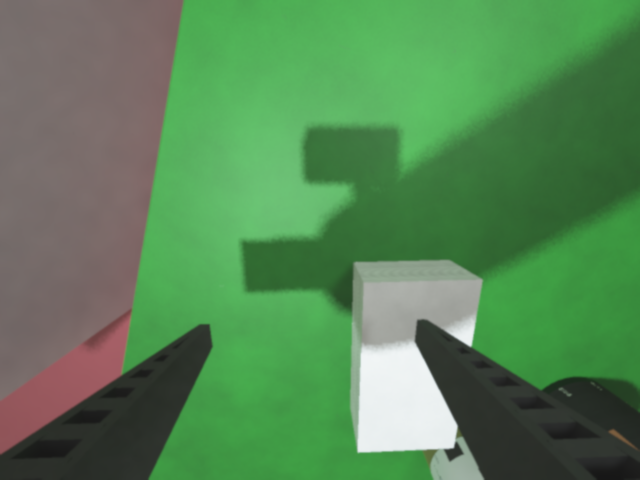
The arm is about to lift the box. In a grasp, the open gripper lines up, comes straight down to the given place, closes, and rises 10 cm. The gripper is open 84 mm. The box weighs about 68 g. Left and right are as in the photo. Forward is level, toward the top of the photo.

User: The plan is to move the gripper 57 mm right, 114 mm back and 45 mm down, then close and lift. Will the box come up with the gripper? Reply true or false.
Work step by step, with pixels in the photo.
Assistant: Open fingertips: (336, 430) and (450, 426)
Their height above the table: 21 mm
Way in: clear.
The fingers overlap it by 12 mm from their tips.
Width at the pads: 66 mm
Once gripped, the pads press on it head-on.
Weight: about 68 g
Center of mass: (403, 355), 60 mm horizontally from the middle of where it's gripped
The pads can hold that.
Answer: true

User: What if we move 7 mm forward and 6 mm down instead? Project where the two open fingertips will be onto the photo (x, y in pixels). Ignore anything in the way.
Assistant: (215, 310) and (411, 307)

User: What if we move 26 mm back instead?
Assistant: (218, 386) and (409, 381)

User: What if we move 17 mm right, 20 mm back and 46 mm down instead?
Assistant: (273, 315) and (407, 312)

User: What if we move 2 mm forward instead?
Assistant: (210, 330) and (416, 325)

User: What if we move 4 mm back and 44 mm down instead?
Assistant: (243, 293) and (384, 291)

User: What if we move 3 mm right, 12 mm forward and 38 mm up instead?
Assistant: (152, 394) and (497, 384)

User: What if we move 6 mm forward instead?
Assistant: (209, 321) and (417, 316)

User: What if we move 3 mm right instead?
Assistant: (217, 335) and (421, 330)
